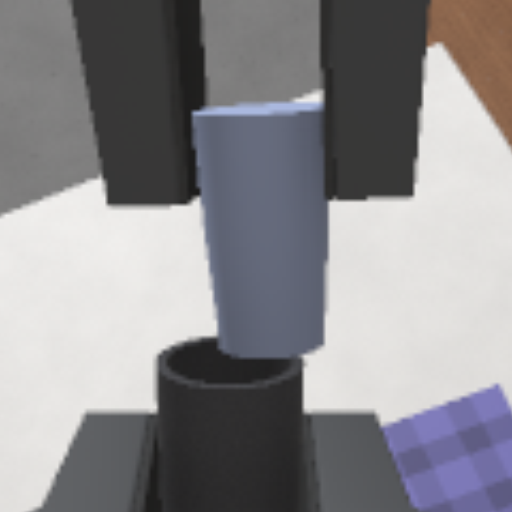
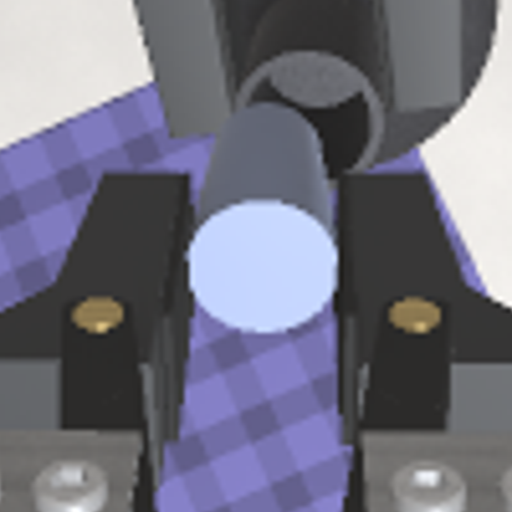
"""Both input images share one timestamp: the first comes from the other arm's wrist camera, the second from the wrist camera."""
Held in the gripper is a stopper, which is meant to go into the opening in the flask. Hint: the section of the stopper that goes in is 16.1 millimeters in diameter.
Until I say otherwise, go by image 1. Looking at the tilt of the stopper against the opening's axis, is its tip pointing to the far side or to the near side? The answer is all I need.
near side
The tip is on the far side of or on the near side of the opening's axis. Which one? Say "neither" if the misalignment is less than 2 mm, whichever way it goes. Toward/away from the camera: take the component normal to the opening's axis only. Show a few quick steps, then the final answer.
Image 1: tip at (272, 344), opening at (229, 360)
Image 2: tip at (266, 152), opening at (307, 124)
Let g be the gap along the axis, d the offset away from image 1's camera, and s the offset to the right in image 1
s ≈ 5.7 mm
In image 1 it looks 2.2 mm out along the axis: 0.93 g + 0.36 d - 0.01 s = 2.2
In image 2 it looks 4.3 mm out along the axis: 0.36 g + 0.9 d + 0.26 s = 4.3
Solving: g = 1.4 mm, d = 2.6 mm
Answer: far side
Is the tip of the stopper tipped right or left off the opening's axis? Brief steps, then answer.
Tip at (272, 344)
20 mm back along its center line: (264, 191)
If it were straight, that would be at (273, 193)
The difference has a component of 8.9 px left
At about 7.89 px/mm, that's 8.9 / 7.89 = 1.1 mm
Its back end leans asin(1.1 / 20) = 3° that way, so its tip points right
Answer: right
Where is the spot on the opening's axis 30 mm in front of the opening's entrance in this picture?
(227, 125)
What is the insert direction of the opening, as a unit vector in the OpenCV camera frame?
[0.00, 0.88, 0.47]
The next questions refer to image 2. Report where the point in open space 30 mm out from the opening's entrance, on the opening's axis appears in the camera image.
(292, 221)
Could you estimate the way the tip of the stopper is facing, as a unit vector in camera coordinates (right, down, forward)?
[0.03, -0.53, 0.85]
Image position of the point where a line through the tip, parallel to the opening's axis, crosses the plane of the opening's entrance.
(267, 148)
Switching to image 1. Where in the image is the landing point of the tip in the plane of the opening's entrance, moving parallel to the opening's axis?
(272, 353)
